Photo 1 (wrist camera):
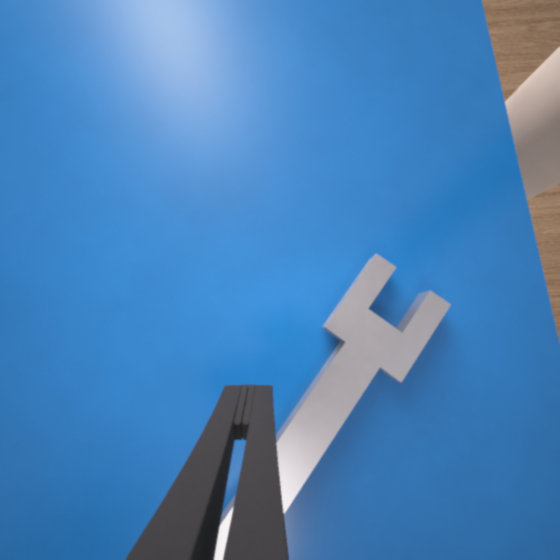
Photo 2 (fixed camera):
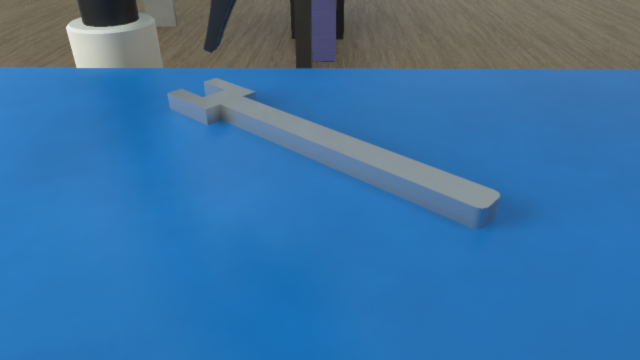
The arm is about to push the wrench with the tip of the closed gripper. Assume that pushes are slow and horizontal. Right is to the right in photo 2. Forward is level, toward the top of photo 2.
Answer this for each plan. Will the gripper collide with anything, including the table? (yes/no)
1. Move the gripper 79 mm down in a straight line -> yes
